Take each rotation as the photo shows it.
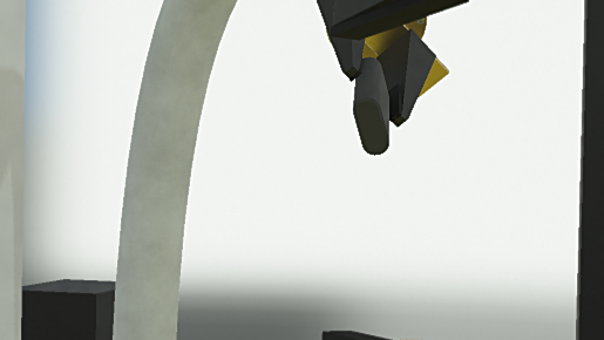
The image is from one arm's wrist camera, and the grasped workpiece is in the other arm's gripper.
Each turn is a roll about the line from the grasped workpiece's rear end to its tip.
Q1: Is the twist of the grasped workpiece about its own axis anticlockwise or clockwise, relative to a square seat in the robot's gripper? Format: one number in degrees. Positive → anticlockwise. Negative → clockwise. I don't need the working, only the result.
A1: -28
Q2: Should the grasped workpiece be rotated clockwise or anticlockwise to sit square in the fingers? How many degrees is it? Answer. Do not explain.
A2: 28° anticlockwise
